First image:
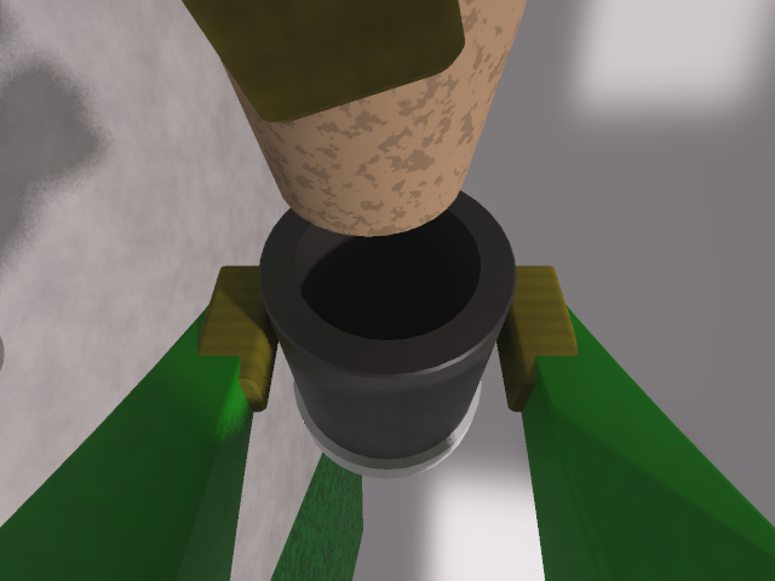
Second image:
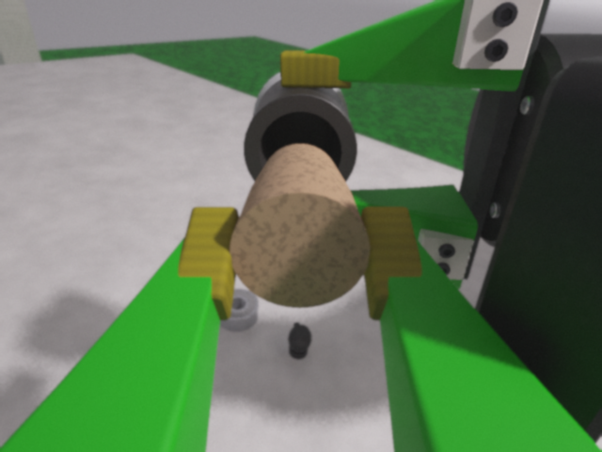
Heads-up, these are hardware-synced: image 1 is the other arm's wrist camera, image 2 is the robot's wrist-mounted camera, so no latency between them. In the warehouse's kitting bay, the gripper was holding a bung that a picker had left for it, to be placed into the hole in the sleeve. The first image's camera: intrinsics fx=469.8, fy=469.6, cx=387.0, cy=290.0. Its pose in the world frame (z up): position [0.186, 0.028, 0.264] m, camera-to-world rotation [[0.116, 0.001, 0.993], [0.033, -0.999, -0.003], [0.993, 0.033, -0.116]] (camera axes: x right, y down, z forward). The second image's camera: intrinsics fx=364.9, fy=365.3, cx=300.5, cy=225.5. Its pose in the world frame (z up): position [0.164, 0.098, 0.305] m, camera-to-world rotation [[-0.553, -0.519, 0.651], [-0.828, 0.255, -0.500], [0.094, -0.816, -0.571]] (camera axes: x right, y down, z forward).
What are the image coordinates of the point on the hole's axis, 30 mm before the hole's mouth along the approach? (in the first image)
[387, 58]

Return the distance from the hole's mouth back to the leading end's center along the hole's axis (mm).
17.4 mm

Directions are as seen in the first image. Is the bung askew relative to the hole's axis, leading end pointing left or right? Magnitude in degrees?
0°

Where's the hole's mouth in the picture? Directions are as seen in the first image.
[387, 258]

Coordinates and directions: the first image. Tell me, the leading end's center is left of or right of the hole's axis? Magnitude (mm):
Left, 2.0 mm

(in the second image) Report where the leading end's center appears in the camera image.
[300, 180]

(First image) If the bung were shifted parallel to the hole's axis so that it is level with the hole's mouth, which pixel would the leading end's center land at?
[374, 257]

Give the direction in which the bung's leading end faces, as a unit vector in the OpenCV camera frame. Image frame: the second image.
[0.00, -0.51, 0.86]

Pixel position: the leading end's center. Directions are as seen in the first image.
[370, 164]

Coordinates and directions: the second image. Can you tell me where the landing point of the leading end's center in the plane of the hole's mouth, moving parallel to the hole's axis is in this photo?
[300, 159]

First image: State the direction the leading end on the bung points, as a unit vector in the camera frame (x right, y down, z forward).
[0.00, 0.56, 0.83]

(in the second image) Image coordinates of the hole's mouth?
[300, 153]

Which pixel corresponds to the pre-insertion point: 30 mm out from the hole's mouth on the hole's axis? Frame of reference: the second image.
[299, 193]
